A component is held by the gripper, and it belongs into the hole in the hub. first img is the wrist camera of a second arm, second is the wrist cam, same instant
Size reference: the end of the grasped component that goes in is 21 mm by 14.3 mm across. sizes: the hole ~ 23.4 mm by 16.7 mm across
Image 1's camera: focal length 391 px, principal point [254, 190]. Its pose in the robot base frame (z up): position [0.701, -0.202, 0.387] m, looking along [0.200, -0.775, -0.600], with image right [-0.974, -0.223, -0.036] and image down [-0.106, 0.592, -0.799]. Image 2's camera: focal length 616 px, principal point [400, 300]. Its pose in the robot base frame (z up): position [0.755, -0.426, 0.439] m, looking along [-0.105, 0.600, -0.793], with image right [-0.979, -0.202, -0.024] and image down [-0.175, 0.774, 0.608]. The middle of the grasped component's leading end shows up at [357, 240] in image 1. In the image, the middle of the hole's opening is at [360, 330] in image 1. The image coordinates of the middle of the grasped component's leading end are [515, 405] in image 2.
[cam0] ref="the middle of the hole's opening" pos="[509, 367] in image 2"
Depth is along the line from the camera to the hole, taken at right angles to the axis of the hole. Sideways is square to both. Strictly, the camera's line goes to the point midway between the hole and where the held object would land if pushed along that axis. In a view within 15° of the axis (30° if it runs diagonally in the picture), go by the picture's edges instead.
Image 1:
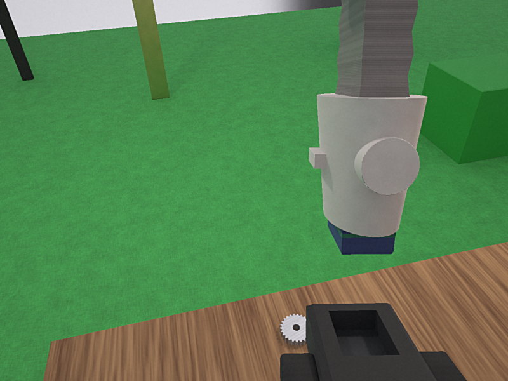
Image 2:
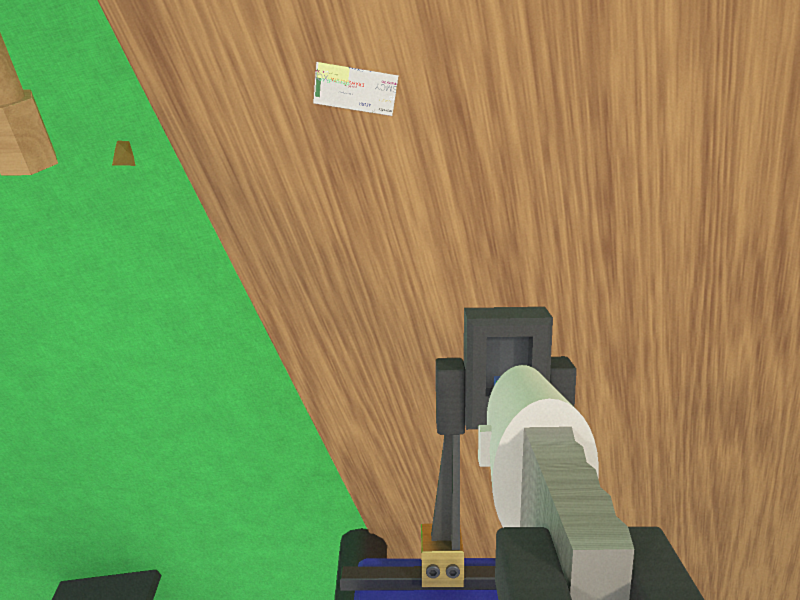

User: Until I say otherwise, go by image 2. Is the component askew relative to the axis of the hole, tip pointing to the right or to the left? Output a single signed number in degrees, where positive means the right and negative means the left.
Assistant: -1

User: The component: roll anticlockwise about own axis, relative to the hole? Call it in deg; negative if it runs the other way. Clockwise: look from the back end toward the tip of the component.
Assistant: 0

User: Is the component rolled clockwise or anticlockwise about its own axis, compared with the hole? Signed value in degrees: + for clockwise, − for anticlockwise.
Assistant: 0

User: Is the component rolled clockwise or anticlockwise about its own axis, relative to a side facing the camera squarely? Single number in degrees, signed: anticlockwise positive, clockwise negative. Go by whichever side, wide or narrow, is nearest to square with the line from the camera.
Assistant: -22
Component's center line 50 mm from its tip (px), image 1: [369, 64]
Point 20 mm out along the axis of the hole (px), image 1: [364, 274]
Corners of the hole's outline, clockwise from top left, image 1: [328, 310], [376, 309], [400, 354], [342, 355]
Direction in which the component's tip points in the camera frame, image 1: [0.01, 0.96, 0.27]
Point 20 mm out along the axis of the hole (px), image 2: [518, 389]
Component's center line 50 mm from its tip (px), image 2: [552, 497]
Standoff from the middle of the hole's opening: 31.2 mm
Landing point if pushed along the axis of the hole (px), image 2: [501, 367]
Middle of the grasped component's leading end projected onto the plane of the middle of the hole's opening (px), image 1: [352, 330]
